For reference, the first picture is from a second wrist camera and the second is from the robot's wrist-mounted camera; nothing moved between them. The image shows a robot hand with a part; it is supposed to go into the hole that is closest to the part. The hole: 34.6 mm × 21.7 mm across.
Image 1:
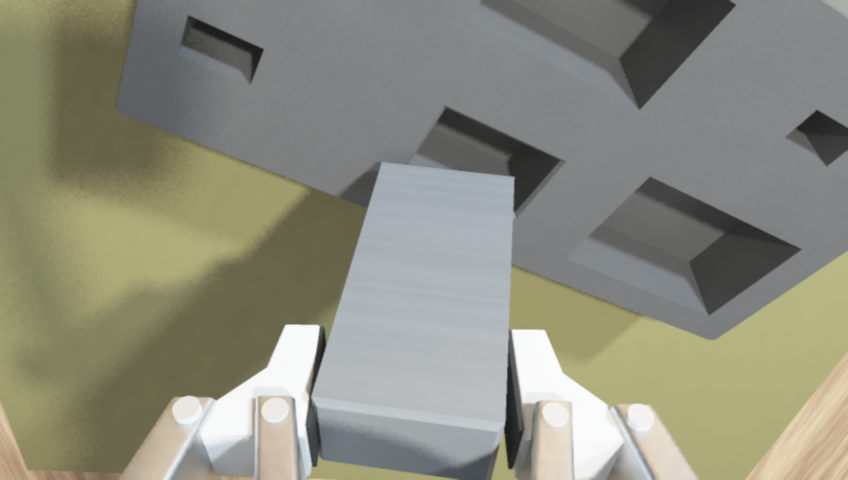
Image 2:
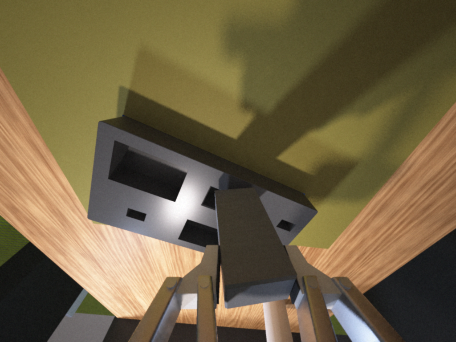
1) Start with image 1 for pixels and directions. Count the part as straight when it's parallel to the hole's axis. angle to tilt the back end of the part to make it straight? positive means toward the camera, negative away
-4°
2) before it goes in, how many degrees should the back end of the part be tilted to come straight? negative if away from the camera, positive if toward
-4°
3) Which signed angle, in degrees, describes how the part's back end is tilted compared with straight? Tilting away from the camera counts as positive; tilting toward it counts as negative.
-4°
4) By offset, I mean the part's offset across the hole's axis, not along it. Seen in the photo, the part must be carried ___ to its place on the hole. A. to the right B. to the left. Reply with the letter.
A
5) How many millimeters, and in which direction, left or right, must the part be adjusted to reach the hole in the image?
10 mm, right
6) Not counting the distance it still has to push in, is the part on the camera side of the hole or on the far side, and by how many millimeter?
On the far side, 7 mm.
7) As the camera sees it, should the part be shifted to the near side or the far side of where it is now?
the near side
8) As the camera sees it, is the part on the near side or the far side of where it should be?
the far side
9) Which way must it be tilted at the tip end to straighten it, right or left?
left
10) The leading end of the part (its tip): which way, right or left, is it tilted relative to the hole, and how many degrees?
Right, 6°
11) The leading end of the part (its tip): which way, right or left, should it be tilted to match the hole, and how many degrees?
Left, 6°
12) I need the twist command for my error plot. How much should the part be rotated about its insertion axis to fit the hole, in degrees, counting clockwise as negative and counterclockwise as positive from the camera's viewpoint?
-25°
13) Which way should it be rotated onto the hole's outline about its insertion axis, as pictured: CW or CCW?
CW
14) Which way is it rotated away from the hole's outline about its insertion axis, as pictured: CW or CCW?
CCW
